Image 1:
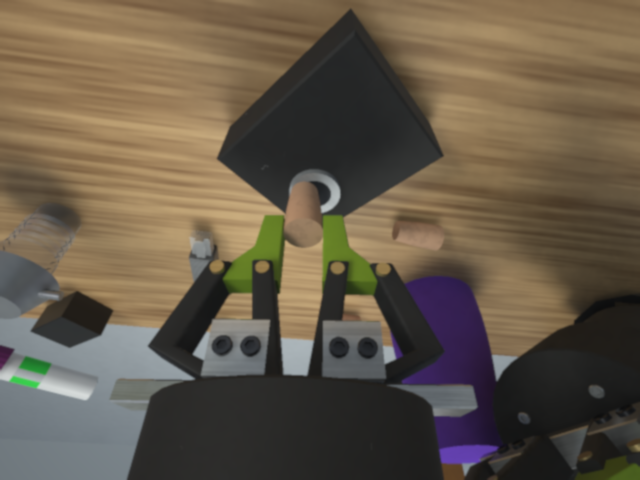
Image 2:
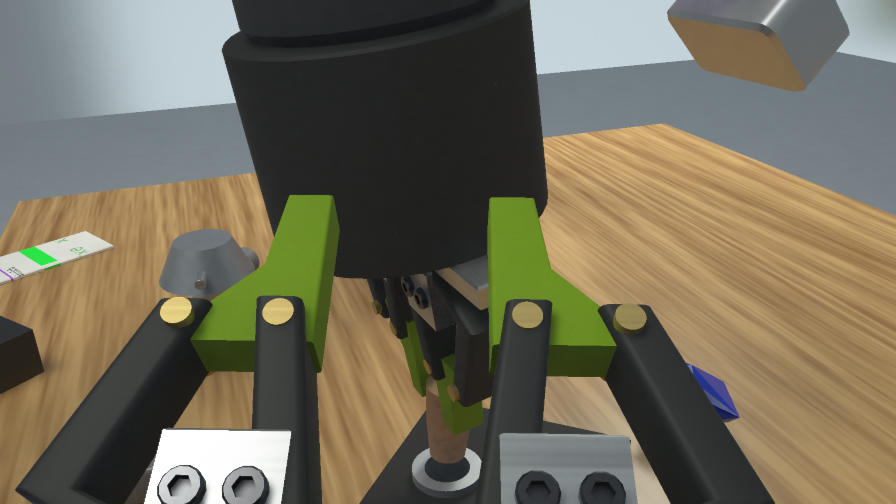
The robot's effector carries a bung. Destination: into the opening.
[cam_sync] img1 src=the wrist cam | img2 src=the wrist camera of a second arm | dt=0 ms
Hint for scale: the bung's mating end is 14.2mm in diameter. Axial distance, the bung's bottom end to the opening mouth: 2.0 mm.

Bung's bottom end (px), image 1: (304, 192)
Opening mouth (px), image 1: (314, 194)
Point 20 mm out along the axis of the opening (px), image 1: (313, 225)
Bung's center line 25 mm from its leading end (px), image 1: (303, 231)
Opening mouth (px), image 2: (447, 466)
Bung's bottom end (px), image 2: (447, 451)
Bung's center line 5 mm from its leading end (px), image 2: (448, 439)
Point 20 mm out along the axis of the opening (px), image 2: (445, 414)
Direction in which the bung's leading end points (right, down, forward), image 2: [-0.03, 0.91, 0.42]
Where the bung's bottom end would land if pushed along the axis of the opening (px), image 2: (447, 456)
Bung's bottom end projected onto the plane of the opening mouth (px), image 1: (304, 190)
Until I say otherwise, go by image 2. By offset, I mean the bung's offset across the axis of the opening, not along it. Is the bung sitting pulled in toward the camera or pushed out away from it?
Pushed out away from the camera, 5.0 mm.
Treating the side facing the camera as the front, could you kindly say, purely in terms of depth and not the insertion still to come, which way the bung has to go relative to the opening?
Toward the front
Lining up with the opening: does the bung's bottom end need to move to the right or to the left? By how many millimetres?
Left, 0.3 mm
